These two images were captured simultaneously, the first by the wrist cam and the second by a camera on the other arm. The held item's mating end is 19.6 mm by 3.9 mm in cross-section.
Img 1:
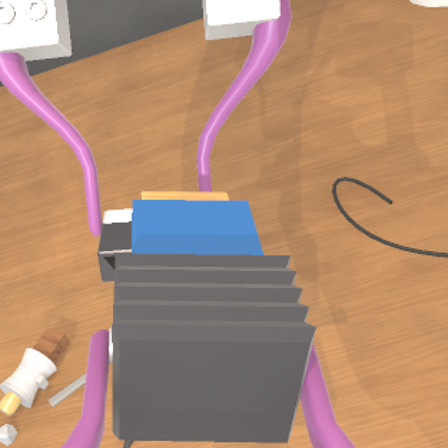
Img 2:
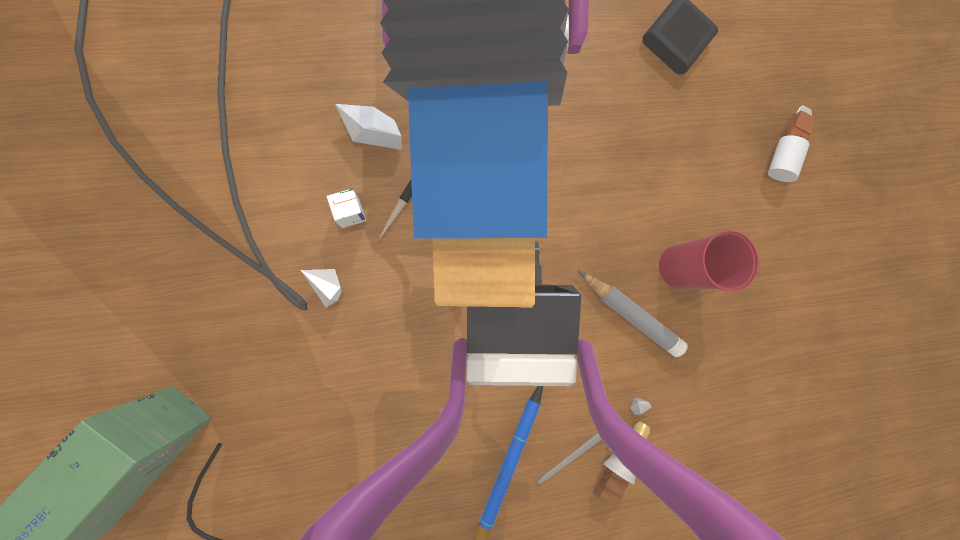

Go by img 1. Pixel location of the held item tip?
[183, 198]

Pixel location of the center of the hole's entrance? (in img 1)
[151, 264]

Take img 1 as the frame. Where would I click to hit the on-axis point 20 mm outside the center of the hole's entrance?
[150, 312]

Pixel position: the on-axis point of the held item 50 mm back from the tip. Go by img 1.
[202, 349]

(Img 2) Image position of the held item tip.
[485, 304]

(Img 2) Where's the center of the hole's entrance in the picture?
[522, 288]

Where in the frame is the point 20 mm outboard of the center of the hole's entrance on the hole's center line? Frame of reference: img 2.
[525, 204]

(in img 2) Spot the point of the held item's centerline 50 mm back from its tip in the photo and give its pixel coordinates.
[481, 35]

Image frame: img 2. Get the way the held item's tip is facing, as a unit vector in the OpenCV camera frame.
[0.02, 0.99, 0.16]

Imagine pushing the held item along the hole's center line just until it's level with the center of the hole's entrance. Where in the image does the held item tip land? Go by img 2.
[485, 311]

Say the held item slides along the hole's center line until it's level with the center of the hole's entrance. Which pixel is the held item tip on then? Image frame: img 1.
[183, 195]

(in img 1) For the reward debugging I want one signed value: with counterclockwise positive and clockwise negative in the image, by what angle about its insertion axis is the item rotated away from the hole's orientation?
-7°

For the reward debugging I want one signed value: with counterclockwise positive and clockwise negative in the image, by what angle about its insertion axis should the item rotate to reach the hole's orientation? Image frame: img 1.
7°

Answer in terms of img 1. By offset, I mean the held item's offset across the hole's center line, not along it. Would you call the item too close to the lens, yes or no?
Yes

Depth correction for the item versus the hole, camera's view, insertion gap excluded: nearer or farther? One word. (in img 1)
farther

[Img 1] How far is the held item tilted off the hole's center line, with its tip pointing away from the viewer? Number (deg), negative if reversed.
-3

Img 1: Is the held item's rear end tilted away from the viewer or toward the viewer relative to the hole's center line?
Away

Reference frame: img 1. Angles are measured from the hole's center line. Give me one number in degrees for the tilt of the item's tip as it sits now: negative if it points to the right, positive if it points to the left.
+2°
